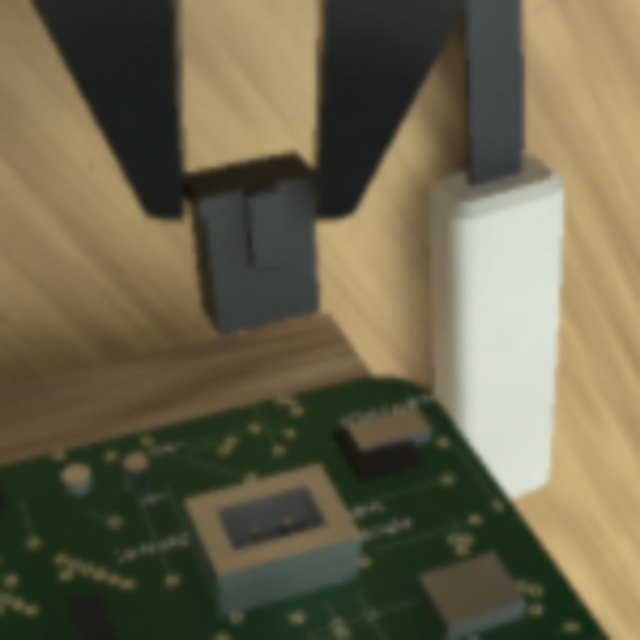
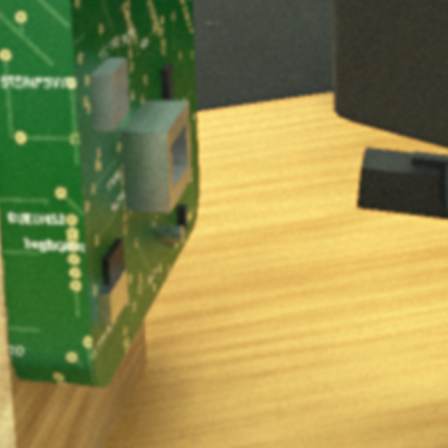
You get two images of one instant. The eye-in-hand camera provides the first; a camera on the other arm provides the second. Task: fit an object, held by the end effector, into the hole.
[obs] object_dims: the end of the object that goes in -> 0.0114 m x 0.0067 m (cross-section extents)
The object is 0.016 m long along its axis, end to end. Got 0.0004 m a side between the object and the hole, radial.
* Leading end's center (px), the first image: [260, 311]
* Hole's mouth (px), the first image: [271, 517]
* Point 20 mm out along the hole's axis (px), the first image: [269, 389]
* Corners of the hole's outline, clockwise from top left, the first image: [214, 509], [306, 485], [328, 524], [234, 551]
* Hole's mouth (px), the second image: [179, 155]
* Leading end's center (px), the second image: [360, 177]
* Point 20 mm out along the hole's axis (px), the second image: [304, 158]
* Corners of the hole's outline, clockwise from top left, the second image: [186, 123], [187, 165], [173, 188], [171, 144]
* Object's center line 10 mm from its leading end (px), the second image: [426, 185]
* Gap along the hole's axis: 28.6 mm
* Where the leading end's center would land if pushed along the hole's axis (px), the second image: [180, 172]
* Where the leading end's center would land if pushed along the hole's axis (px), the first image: [264, 501]

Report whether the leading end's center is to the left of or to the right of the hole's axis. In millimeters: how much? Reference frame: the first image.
Left, 0.8 mm

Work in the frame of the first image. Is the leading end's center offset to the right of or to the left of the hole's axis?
Left

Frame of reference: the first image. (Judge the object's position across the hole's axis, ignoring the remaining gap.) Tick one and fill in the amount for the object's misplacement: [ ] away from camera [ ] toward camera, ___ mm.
Away from camera, 2.7 mm

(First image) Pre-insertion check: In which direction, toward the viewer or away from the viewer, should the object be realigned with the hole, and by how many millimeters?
Toward the viewer, 2.7 mm

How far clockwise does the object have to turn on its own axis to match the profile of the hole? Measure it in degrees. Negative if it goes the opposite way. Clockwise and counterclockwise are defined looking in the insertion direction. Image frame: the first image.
-1

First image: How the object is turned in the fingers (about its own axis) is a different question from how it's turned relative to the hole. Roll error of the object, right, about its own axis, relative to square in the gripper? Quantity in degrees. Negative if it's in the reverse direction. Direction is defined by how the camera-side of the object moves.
18

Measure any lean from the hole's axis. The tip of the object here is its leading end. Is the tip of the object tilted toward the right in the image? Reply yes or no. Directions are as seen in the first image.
yes

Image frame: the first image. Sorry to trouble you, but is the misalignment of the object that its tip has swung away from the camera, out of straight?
No

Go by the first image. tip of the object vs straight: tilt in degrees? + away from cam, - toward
-6°
